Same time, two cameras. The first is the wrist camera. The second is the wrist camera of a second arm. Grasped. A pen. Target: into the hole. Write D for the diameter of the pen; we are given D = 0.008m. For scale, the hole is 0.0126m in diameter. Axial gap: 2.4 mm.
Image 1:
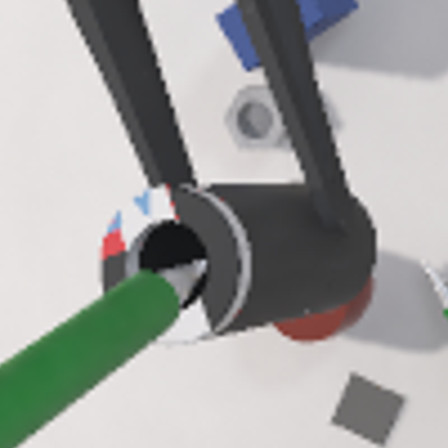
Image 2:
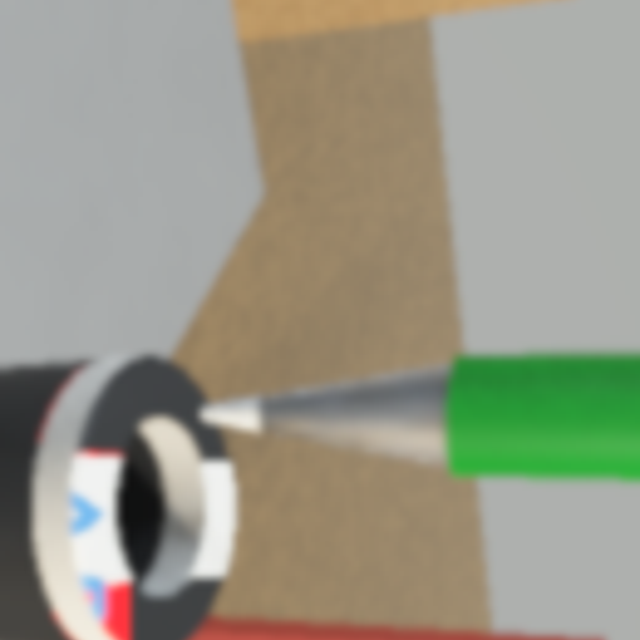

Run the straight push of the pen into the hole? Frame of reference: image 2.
No. Swing the pen's back end 3° toward the top of the picture and 13° nearer to the camera, pivoting on its leading end. Shift the pen 6.6 mm toward the bottom of the picture and 1.8 mm nearer to the camera. Then push it straight in.
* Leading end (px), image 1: x=204, y=263
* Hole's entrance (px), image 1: x=167, y=267
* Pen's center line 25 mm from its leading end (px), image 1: x=120, y=324
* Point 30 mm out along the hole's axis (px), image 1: x=48, y=282
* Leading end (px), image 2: x=203, y=413
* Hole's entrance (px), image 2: x=161, y=507
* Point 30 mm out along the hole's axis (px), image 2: x=612, y=507
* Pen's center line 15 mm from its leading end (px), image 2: x=425, y=415
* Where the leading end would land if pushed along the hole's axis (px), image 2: x=173, y=414
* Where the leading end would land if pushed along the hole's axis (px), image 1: x=212, y=262

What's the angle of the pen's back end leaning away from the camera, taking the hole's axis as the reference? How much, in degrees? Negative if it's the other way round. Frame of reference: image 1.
-1
